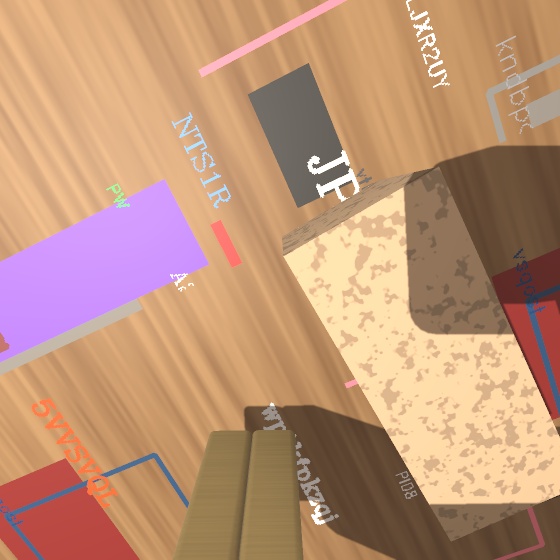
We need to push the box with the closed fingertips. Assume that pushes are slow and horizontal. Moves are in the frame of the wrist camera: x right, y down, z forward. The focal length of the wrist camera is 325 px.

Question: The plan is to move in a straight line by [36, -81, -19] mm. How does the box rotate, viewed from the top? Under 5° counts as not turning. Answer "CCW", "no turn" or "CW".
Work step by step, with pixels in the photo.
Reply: The push goes from [253, 443] to [387, 166].
In the photo, it goes mostly up.
The center of mass is at [411, 344]. Projected to the push's height, it's at [406, 339].
The push's line passes left of the center of mass.
Pushing up, left of the center of mass, turns it clockwise.
Answer: CW
